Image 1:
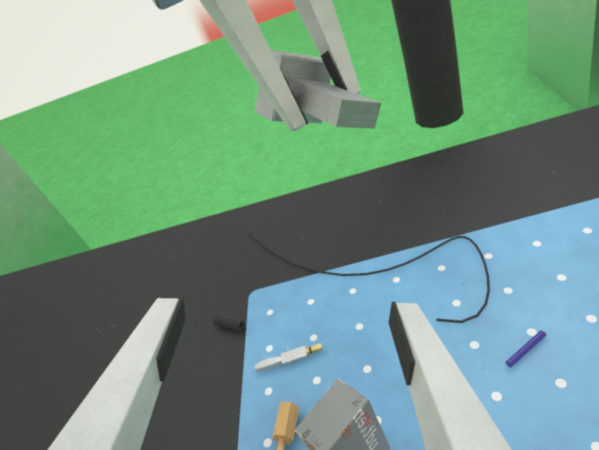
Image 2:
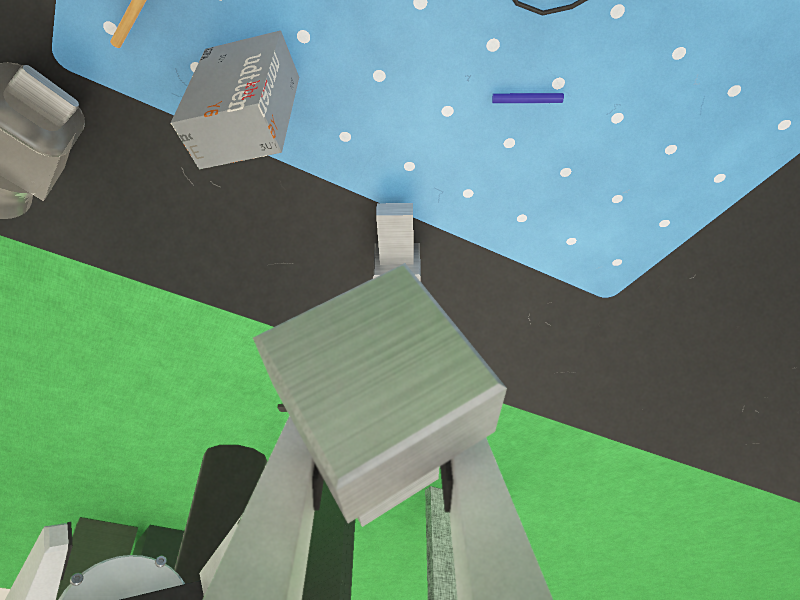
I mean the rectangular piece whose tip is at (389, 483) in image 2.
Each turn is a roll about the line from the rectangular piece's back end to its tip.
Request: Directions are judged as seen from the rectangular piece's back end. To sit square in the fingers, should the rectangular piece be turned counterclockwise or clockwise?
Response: Clockwise

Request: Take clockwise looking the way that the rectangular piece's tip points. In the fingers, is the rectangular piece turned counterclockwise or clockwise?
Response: Counterclockwise

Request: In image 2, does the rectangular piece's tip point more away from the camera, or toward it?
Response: Away

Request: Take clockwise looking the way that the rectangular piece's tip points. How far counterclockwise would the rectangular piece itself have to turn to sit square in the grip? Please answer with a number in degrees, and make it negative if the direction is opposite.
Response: -32

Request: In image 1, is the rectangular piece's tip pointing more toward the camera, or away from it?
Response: Toward

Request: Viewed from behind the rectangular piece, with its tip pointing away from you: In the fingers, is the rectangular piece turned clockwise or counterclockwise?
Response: Counterclockwise
